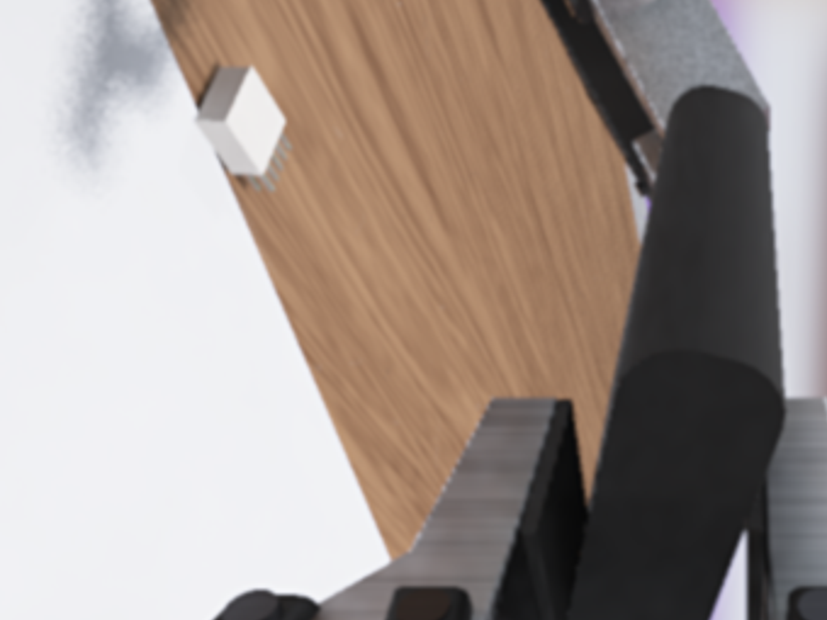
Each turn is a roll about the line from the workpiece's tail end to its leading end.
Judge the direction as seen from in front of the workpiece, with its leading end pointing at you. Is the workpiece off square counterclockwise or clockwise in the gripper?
counterclockwise
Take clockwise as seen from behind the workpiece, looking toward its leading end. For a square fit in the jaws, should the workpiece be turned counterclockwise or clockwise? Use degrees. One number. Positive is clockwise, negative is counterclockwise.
-15
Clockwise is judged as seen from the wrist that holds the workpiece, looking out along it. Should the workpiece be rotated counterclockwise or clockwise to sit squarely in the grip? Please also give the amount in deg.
counterclockwise, 15°
